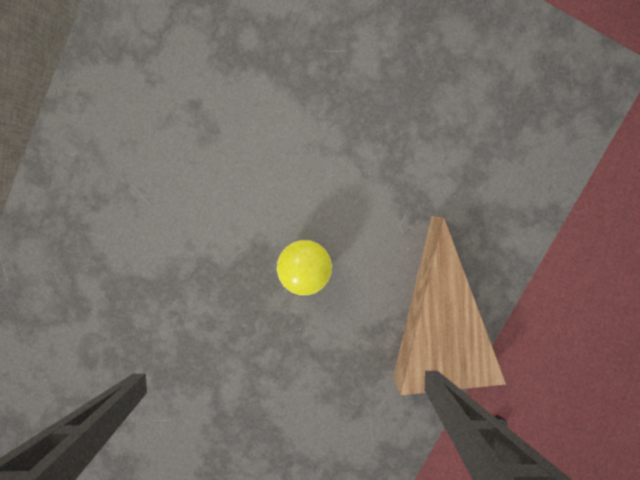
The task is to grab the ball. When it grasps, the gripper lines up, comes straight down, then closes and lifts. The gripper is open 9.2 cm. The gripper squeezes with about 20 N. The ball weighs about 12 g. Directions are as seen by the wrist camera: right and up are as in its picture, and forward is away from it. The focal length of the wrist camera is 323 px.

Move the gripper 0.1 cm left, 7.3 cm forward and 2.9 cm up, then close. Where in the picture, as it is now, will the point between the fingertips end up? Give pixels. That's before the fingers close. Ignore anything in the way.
[298, 272]

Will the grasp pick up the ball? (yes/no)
no

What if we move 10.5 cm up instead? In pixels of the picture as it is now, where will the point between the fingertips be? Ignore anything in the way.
[286, 66]

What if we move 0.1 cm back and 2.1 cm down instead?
[285, 447]

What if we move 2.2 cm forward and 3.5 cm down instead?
[291, 445]
